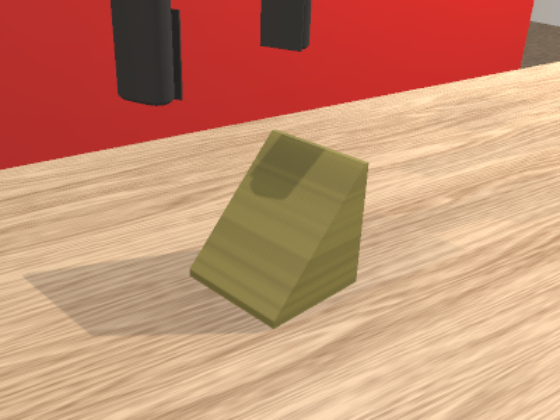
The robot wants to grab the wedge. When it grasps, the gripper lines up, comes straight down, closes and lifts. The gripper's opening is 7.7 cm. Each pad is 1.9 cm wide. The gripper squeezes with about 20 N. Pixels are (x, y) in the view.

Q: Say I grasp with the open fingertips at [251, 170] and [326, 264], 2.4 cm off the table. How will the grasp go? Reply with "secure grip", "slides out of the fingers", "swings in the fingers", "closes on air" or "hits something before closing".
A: secure grip
